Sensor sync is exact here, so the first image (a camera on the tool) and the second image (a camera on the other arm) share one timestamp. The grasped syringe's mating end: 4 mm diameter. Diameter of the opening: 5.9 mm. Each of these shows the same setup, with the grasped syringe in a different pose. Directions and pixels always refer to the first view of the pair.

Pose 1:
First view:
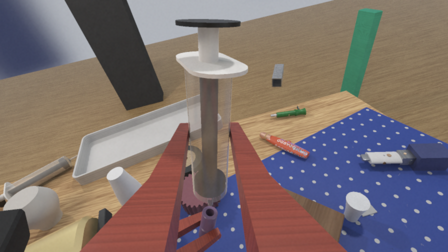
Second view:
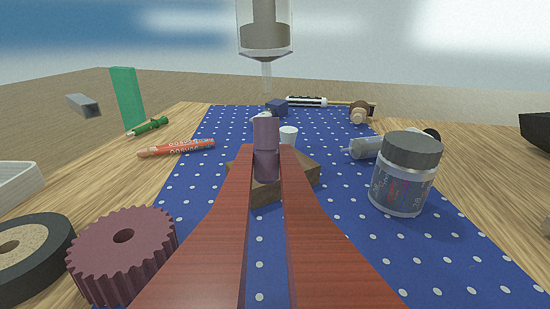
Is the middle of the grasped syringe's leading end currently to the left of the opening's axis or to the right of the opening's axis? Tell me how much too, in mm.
1 mm left
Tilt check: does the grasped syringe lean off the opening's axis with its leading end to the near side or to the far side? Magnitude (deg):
2 degrees to the far side
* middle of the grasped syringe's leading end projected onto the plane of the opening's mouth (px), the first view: [208, 213]

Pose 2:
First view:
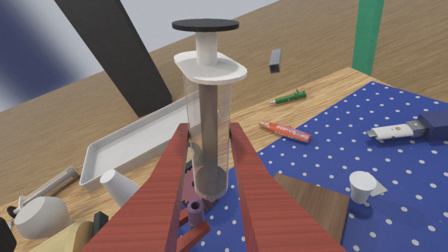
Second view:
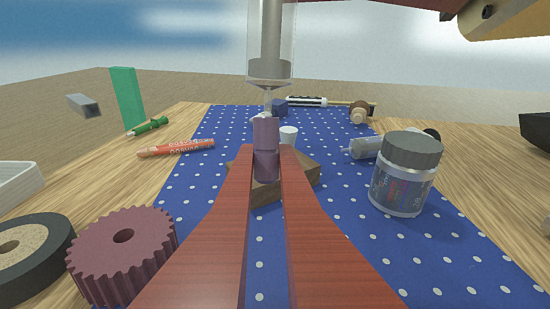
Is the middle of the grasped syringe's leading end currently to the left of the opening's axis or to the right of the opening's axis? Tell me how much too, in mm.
11 mm right
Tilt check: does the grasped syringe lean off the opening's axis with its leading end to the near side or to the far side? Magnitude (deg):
3 degrees to the far side
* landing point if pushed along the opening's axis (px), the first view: [211, 200]

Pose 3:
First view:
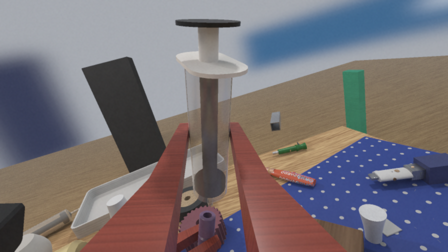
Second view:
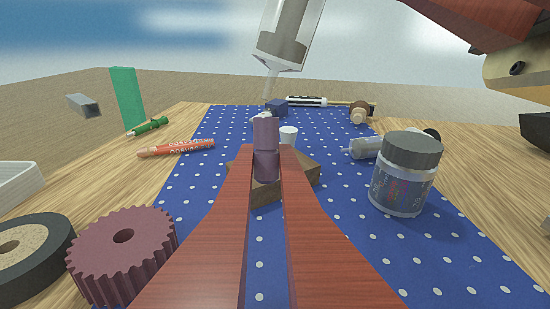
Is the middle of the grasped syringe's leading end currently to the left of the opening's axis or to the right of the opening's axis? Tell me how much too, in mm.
1 mm right
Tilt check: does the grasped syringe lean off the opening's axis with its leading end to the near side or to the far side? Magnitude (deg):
21 degrees to the far side
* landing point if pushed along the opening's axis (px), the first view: [209, 214]

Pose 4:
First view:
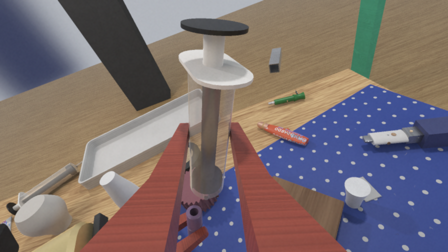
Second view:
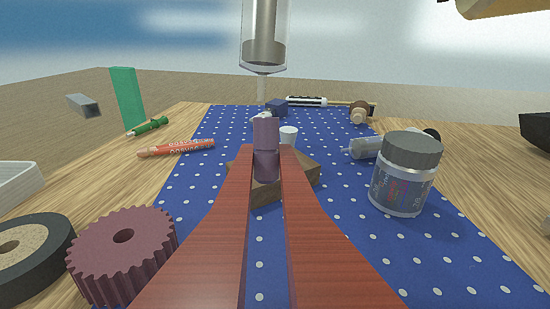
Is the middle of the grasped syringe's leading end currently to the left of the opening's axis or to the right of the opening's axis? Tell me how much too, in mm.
8 mm right
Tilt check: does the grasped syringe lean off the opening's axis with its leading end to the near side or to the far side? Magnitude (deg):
4 degrees to the far side
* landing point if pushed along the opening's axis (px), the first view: [206, 204]

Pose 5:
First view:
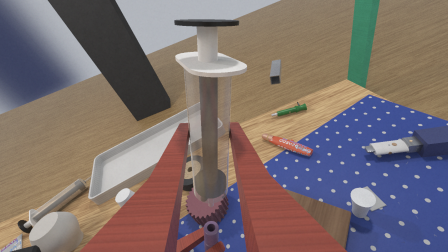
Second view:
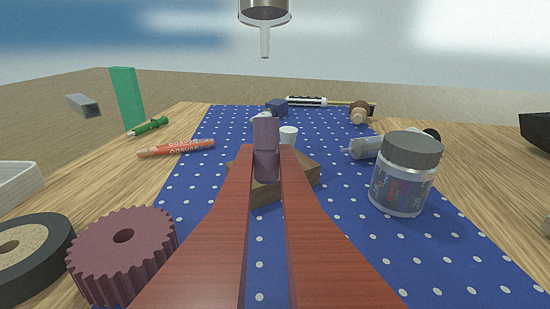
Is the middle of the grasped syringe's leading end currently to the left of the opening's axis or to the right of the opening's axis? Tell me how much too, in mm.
0 mm
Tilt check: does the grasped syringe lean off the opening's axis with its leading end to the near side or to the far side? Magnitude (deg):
1 degree to the near side
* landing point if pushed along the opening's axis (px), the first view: [211, 226]

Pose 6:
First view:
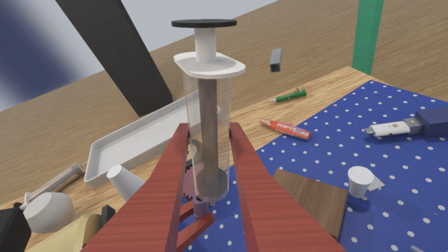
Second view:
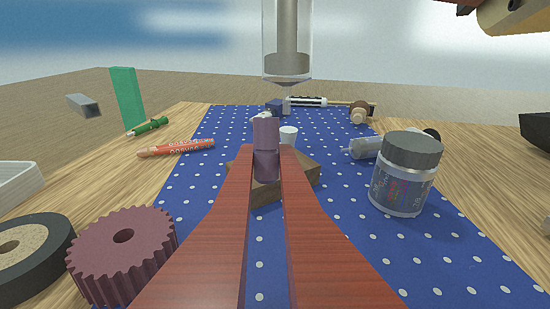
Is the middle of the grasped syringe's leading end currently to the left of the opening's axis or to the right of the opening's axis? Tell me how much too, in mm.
8 mm right
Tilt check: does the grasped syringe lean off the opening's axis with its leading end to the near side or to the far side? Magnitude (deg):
0 degrees
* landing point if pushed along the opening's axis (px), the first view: [212, 204]
